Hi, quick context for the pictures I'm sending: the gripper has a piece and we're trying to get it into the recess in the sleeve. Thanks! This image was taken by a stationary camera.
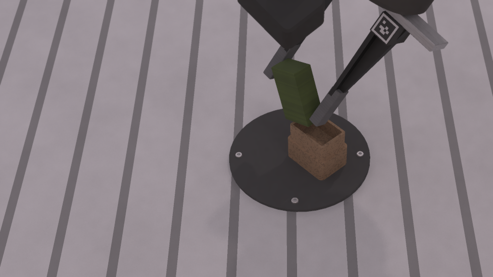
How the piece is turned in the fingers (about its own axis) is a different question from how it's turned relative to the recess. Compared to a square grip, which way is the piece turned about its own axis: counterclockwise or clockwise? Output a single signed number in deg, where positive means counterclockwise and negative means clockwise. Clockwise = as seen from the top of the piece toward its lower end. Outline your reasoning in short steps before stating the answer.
Across its lower end, its midline runs from [297, 123] to [311, 113]
Square in the fingers, that would run from [297, 123] to [311, 113]
So it's rolled about 0°
=> 0
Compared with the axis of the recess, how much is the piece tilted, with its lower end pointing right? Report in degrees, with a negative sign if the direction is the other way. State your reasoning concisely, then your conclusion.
Lower end at [304, 118]
30 mm back along its center line: [295, 83]
If it were straight, that would be at [304, 89]
The difference has a component of 9.3 px left
At about 1.36 px/mm, that's 9.3 / 1.36 = 6.8 mm
Its top leans asin(6.8 / 30) = 13° that way, so its lower end points right
=> +13
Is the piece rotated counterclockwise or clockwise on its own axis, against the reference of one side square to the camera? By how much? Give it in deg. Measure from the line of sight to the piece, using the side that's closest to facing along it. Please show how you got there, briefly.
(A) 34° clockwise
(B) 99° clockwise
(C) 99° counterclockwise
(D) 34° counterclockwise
Across its lower end, its midline runs from [297, 123] to [311, 113]
Square to the camera, that would run from [295, 120] to [314, 115]
So it's rolled about 34° counterclockwise
=> D
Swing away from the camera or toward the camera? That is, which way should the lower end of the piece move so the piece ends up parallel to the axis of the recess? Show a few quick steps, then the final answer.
Lower end at [304, 118]
30 mm back along its center line: [295, 83]
If it were straight, that would be at [304, 89]
The difference has a component of 7.0 px away from the camera
At about 0.92 px/mm, that's 7.0 / 0.92 = 7.6 mm
Its top leans asin(7.6 / 30) = 15° that way, so its lower end points toward the camera
=> Away
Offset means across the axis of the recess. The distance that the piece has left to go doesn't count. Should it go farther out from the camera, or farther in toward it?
Farther in toward the camera, 6.1 mm.
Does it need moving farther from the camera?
No.
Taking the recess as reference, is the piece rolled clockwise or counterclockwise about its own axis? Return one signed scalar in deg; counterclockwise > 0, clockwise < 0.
0
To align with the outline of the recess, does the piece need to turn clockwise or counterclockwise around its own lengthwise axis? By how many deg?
0°
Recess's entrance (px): [317, 128]
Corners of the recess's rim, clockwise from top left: [292, 124], [313, 111], [342, 132], [321, 146]
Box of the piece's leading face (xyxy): [286, 109, 323, 127]
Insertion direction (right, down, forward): [0.05, 0.70, 0.71]
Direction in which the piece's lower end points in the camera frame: [0.26, 0.84, 0.48]
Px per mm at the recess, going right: 1.3
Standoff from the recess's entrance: 4.6 mm
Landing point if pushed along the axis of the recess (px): [304, 122]
